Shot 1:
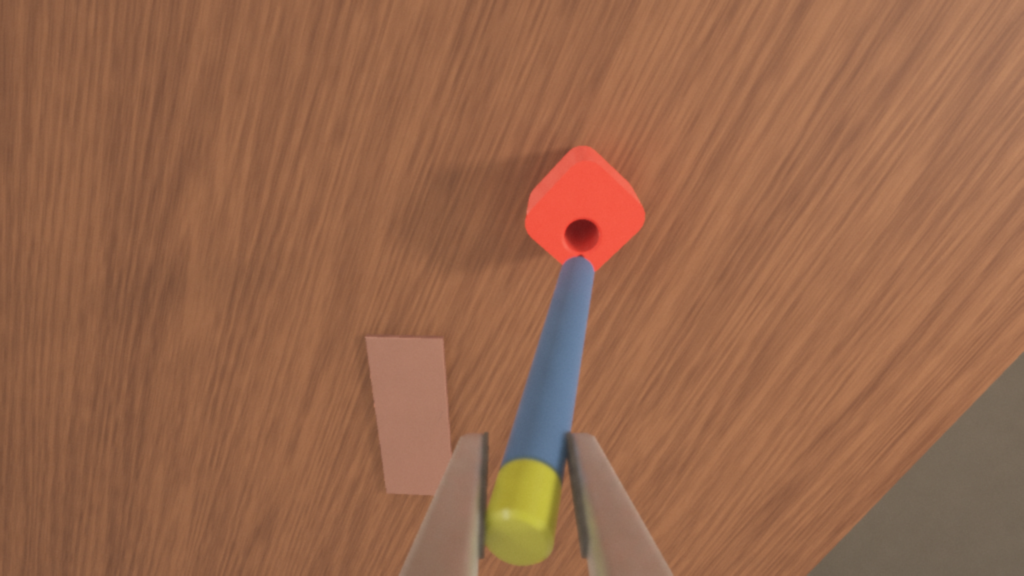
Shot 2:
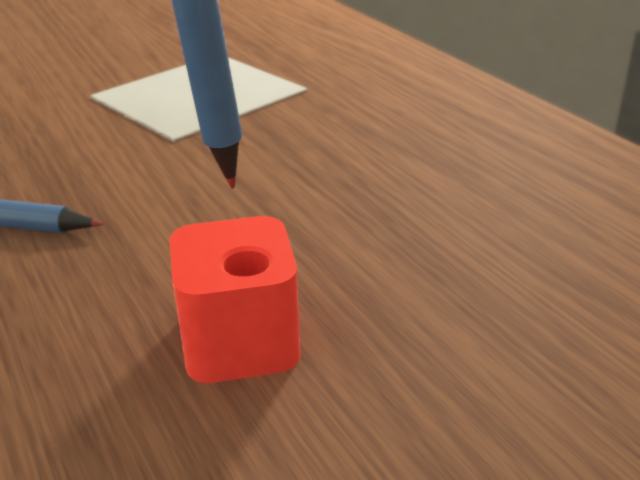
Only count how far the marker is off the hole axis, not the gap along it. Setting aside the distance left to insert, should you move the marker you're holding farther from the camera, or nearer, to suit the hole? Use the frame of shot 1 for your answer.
Farther
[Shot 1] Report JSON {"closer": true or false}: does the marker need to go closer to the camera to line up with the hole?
{"closer": false}
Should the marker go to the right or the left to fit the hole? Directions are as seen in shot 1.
It should go to the right.
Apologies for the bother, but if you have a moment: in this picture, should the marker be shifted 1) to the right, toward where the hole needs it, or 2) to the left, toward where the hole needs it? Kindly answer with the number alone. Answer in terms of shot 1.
1
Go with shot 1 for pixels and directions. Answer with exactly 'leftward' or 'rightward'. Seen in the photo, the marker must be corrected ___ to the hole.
rightward
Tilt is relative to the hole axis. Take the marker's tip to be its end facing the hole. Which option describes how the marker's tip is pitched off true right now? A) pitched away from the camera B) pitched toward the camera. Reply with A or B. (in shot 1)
A
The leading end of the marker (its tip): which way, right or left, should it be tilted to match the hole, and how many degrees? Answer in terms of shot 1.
Left, 7°
